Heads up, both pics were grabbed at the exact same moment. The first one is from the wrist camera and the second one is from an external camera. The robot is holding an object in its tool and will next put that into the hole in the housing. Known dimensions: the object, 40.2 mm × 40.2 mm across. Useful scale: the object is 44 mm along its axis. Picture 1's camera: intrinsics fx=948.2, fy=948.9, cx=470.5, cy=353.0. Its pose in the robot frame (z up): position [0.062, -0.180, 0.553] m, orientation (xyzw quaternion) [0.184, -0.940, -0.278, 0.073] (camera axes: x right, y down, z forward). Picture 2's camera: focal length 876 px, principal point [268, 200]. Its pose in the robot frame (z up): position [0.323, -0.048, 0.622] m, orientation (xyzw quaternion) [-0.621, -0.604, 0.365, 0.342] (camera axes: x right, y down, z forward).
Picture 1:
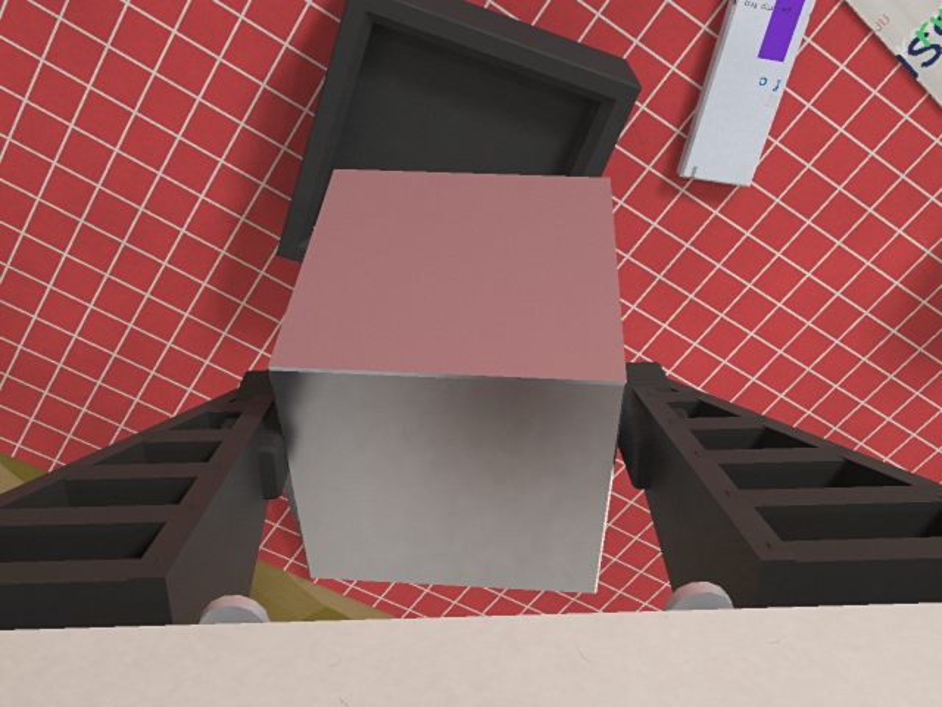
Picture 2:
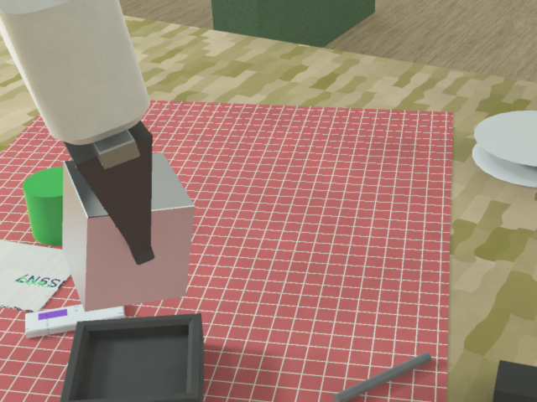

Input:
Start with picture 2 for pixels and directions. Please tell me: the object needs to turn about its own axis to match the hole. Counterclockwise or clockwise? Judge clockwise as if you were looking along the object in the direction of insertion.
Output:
Clockwise
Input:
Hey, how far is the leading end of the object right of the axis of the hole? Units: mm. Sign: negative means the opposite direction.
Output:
0.4
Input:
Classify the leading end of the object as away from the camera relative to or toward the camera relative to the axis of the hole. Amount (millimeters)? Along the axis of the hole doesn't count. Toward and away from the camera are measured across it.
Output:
2.7 mm away
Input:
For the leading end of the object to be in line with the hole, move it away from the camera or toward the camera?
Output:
Toward
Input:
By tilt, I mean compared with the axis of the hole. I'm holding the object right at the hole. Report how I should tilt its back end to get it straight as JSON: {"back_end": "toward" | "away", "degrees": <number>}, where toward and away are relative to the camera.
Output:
{"back_end": "away", "degrees": 4}
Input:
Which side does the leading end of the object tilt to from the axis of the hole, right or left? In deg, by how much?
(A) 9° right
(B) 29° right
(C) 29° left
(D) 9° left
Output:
D
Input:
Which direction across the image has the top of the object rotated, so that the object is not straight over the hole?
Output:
Right
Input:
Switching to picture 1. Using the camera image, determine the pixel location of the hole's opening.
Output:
[450, 175]
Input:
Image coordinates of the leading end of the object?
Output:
[471, 282]
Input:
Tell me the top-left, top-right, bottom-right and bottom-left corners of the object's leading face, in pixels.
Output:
[334, 168], [610, 176], [588, 379], [357, 369]
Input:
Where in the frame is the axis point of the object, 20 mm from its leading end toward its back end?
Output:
[462, 366]
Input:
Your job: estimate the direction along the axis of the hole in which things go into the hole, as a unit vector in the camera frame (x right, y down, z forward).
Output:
[-0.04, -0.55, 0.83]
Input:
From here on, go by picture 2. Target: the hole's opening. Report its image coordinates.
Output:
[134, 357]
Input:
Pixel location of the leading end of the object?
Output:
[122, 273]
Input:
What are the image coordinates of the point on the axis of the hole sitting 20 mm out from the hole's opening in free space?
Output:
[128, 319]
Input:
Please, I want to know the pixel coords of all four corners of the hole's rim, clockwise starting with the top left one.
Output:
[87, 327], [188, 320], [185, 389], [73, 397]
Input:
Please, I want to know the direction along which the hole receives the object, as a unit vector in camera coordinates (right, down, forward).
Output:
[0.04, 0.87, 0.50]
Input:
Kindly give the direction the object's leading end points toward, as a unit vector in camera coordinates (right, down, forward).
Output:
[-0.13, 0.84, 0.53]
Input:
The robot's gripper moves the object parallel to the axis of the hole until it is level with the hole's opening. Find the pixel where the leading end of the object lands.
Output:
[134, 352]
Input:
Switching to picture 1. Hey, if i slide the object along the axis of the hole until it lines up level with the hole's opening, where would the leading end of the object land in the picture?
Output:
[464, 179]
